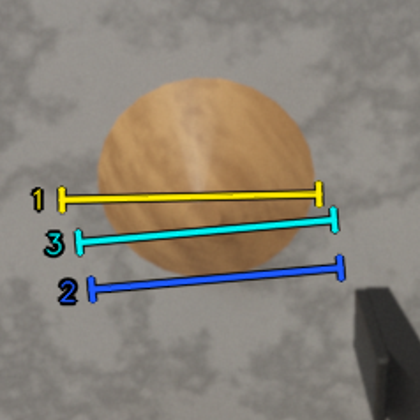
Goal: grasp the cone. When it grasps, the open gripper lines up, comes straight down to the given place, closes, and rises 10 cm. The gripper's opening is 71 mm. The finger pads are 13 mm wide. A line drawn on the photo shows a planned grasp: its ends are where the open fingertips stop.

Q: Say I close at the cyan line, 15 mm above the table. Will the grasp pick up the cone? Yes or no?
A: No
